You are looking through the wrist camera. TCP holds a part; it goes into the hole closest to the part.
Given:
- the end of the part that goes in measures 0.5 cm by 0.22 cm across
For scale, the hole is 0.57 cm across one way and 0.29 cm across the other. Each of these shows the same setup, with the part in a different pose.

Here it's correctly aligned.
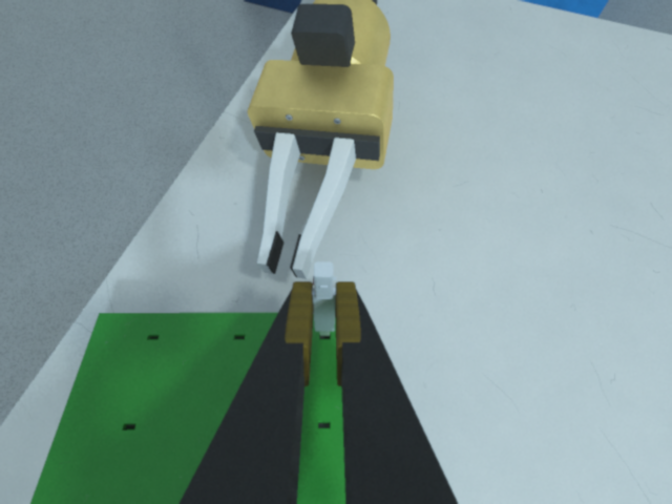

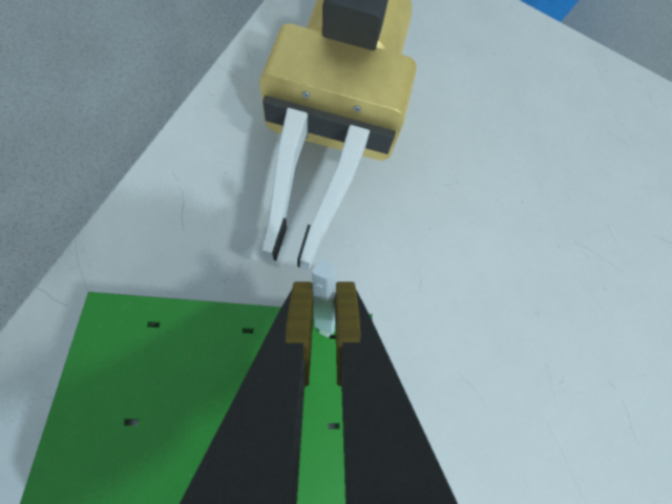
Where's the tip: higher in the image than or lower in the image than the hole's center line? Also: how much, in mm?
0.1 mm higher
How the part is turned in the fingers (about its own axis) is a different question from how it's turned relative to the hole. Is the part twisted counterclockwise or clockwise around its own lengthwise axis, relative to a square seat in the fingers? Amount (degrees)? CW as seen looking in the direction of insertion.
27° clockwise
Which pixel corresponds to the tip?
(324, 333)
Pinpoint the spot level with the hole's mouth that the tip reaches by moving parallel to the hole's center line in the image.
(323, 335)

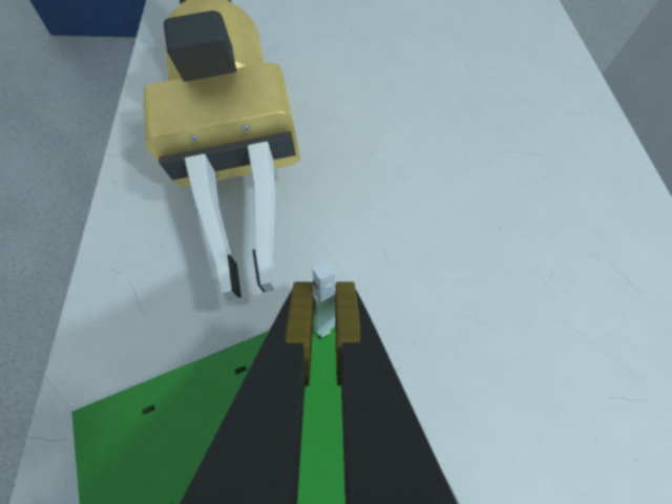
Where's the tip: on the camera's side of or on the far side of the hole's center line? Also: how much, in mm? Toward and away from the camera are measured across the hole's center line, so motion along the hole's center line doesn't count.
1.0 mm to the camera's side
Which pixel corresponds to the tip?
(324, 333)
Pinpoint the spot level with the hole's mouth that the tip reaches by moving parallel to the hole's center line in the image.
(324, 336)

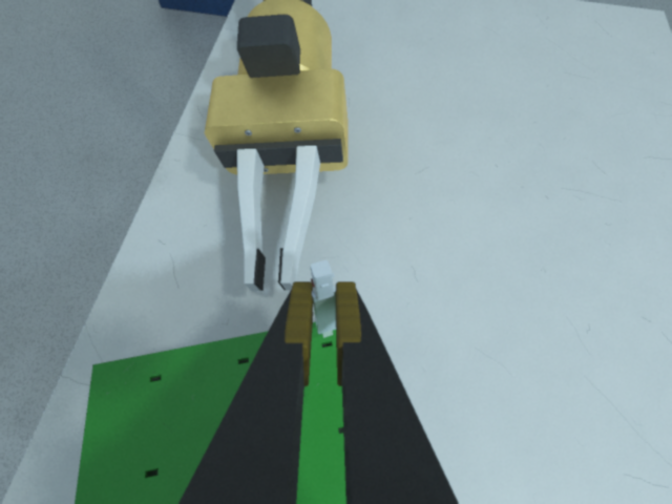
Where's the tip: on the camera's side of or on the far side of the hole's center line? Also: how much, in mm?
1.3 mm to the far side
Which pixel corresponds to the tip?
(327, 334)
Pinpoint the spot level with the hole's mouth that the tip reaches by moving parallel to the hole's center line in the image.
(327, 341)

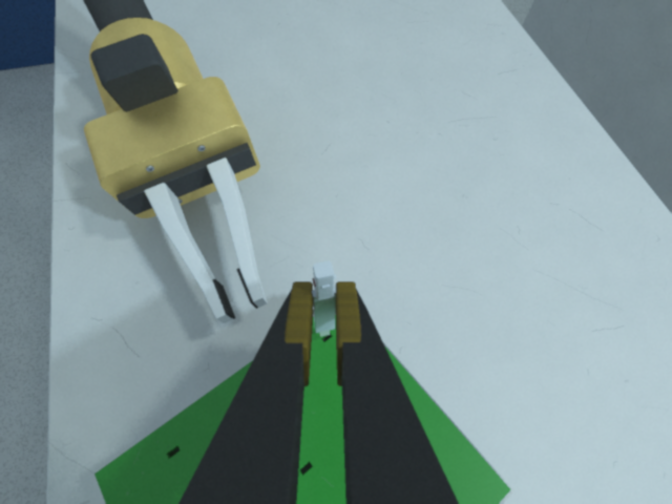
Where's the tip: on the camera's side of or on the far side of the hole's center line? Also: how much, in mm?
0.9 mm to the camera's side
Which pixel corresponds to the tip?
(324, 333)
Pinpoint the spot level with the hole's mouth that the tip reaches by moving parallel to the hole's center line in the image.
(325, 338)

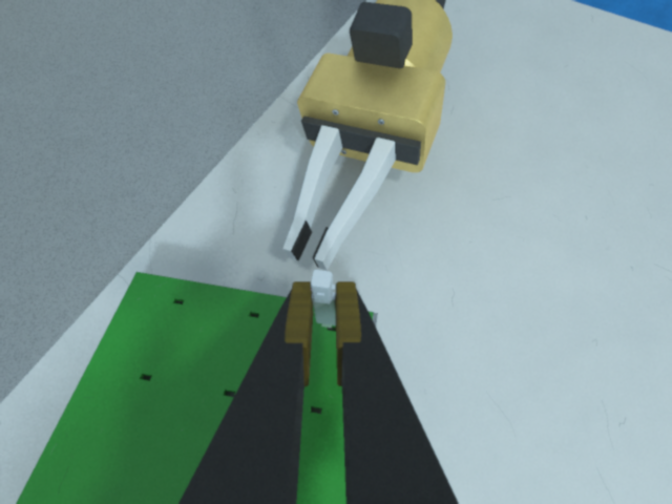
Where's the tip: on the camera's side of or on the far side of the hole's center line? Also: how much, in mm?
2.5 mm to the camera's side
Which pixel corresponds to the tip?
(326, 325)
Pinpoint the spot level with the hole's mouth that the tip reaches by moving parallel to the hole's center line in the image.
(327, 332)

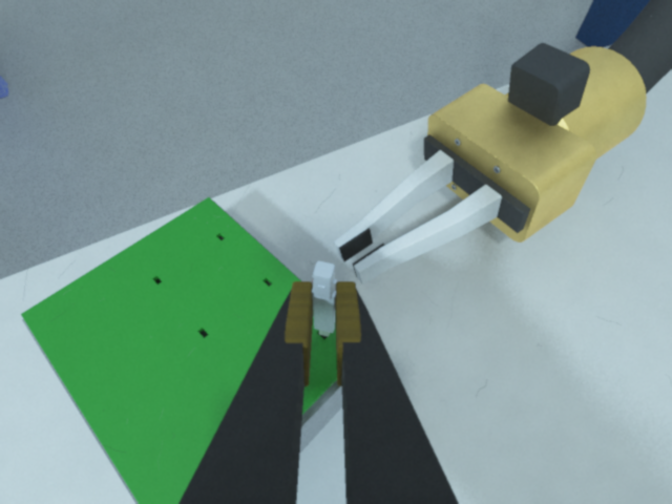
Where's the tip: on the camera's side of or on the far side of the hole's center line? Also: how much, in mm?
0.6 mm to the camera's side
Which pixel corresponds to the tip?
(324, 333)
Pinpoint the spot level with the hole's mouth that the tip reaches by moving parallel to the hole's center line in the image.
(324, 335)
